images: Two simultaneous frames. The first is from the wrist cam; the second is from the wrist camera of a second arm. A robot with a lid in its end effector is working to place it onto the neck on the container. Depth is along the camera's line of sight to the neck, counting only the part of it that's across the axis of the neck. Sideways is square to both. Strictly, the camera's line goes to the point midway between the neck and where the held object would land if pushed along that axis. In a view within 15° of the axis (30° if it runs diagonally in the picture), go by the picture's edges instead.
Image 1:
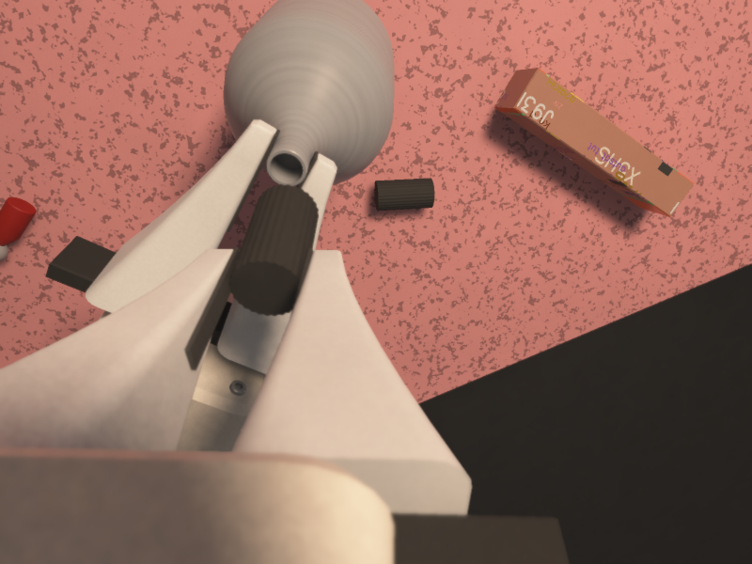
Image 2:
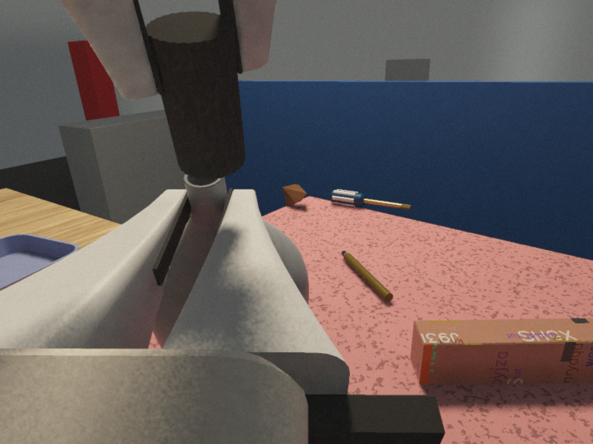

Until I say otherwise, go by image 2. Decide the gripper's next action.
Swing the lid's rear end 3° away from the viewer, pivoting on its leading end. Shift the lid 2.9 mm to the left and 6.7 mm away from the viewer. Then slide it straight on.
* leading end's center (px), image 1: (287, 211)
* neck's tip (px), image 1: (286, 168)
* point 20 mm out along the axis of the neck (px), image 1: (271, 208)
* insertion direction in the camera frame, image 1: [0.02, -0.64, 0.77]
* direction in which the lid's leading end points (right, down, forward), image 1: [0.01, -0.67, 0.74]
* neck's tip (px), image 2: (203, 175)
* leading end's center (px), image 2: (212, 158)
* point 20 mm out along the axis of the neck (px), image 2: (187, 103)
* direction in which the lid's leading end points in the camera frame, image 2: [-0.02, 0.69, 0.72]
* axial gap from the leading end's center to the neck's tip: 9.0 mm
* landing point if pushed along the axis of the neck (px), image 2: (218, 188)
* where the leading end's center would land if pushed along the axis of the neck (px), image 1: (293, 194)
